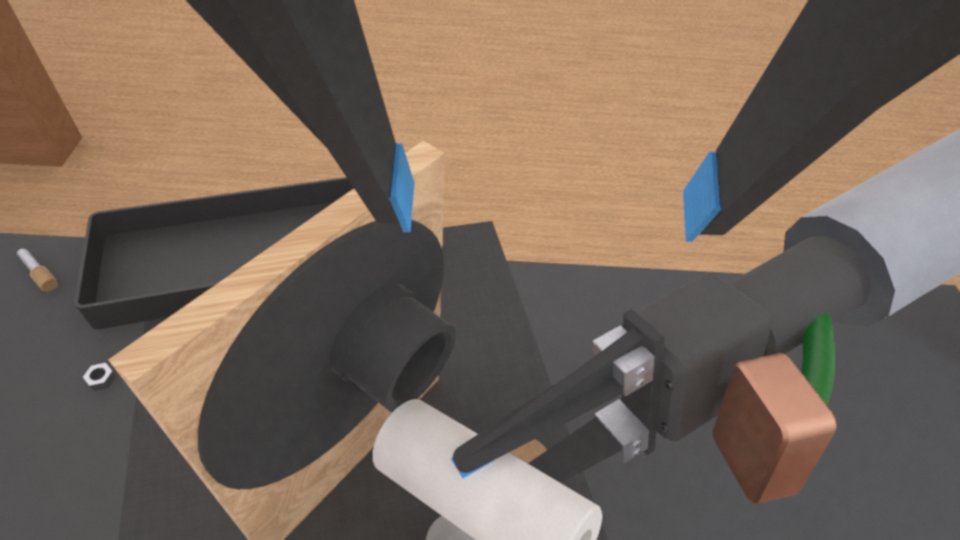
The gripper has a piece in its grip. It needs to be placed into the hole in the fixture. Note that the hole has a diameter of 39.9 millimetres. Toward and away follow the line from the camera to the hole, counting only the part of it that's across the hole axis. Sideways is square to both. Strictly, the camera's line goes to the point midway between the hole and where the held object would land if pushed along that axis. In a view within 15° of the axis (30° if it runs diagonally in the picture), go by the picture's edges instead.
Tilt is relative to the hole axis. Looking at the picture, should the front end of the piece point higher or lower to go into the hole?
higher
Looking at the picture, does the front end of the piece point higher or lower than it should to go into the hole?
lower
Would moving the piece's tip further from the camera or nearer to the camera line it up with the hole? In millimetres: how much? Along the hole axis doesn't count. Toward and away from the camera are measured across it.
20.8 mm nearer
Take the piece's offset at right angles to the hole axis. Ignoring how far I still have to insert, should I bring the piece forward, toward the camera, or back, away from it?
I should bring it forward.
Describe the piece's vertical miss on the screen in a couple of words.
Too far down
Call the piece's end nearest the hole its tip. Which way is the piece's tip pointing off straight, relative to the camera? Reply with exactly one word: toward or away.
away
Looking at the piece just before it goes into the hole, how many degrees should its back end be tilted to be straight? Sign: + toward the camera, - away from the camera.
-14°
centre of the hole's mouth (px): (422, 368)
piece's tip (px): (401, 435)
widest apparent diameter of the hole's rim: 82 px
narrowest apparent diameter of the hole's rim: 28 px
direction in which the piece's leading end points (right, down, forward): [-0.78, -0.31, 0.54]
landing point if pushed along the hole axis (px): (393, 428)
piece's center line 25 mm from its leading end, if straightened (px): (439, 466)
